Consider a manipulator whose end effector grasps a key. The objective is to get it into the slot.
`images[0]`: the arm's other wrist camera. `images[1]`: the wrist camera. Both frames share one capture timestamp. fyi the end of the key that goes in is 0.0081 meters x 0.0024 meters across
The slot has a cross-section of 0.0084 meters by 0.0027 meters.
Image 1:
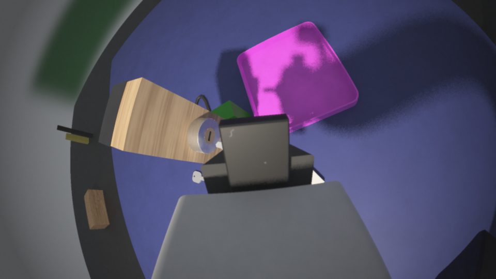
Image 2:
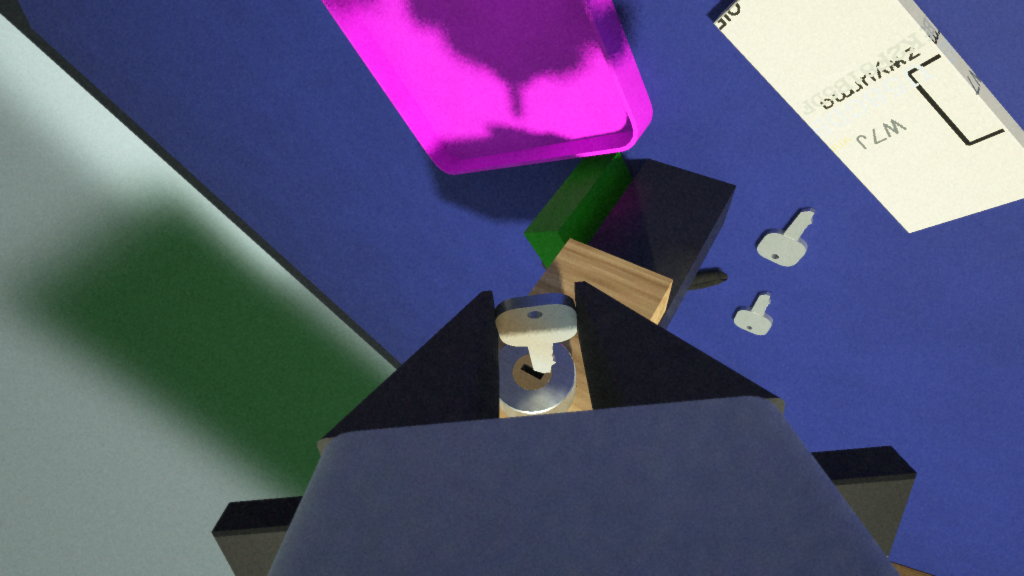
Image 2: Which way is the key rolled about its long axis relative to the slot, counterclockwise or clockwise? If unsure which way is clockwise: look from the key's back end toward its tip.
Counterclockwise

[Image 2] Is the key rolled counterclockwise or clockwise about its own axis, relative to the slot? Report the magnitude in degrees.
Counterclockwise, 37 deg

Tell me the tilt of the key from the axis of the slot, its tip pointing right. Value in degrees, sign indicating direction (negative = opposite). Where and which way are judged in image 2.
2

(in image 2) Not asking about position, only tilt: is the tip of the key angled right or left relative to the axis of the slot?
Right

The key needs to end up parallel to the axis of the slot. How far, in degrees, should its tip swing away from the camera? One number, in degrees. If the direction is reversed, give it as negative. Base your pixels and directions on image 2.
-2

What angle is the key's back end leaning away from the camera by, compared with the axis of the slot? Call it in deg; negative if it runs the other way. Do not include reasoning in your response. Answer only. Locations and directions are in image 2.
-2

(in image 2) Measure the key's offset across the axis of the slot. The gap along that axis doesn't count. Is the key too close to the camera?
Yes.

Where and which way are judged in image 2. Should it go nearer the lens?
No
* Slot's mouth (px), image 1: (209, 136)
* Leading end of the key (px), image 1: (216, 145)
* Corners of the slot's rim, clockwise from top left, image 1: (209, 130), (211, 131), (209, 141), (207, 140)
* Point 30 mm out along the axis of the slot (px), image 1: (240, 139)
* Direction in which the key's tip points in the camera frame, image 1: [-0.86, -0.09, 0.50]
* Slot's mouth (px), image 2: (532, 371)
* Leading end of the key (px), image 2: (546, 369)
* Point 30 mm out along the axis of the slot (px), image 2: (524, 328)
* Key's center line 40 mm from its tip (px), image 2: (533, 308)
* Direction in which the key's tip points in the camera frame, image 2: [0.14, 0.55, 0.82]
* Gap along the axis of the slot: 9 mm
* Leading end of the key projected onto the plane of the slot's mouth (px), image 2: (548, 381)
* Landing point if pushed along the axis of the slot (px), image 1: (208, 143)

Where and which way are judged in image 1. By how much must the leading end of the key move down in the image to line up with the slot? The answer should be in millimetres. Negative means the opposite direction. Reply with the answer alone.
-7
